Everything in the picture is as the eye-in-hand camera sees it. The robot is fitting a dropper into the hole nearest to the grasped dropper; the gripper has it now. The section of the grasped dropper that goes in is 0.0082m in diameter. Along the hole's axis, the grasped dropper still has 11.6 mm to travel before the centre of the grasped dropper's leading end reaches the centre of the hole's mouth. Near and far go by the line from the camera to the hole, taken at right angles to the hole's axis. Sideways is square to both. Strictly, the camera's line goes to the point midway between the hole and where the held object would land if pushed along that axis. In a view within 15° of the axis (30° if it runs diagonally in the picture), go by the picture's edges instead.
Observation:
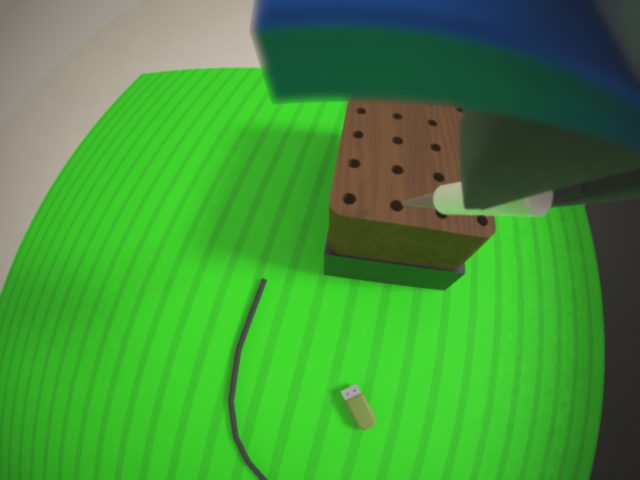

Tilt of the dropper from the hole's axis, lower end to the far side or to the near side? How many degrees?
far side, 28°
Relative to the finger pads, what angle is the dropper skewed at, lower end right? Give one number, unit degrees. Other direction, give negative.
-3
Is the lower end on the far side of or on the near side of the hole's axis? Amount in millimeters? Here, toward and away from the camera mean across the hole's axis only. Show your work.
Lower end at [402, 203], hole at [396, 205]
Gap along the axis ≈ 11.6 mm
Pushed straight in, it lands at [398, 214]
Its miss has a component of 7.4 px to the near side
Scale that way ≈ 1.33 px/mm
Offset = 7.4 / 1.33 = 5.6 mm
Final answer: near side, 5.6 mm
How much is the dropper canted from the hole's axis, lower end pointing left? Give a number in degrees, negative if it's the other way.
17
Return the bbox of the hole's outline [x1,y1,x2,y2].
[389, 199, 403, 211]
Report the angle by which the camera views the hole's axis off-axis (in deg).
36°
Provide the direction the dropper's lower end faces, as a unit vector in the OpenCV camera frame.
[-0.08, -0.10, 0.99]
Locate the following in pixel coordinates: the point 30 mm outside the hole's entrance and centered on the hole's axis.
[408, 174]
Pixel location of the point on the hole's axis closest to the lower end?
[400, 194]
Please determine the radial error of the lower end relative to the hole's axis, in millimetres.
6.2 mm
